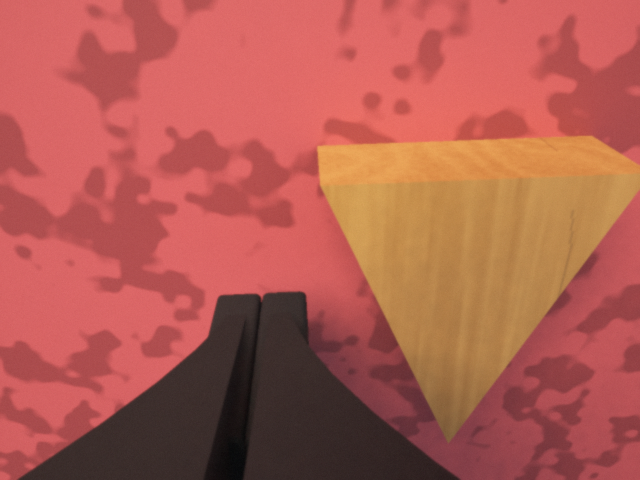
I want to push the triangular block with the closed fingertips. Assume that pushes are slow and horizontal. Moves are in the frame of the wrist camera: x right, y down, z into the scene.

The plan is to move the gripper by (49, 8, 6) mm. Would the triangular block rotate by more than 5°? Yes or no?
Yes
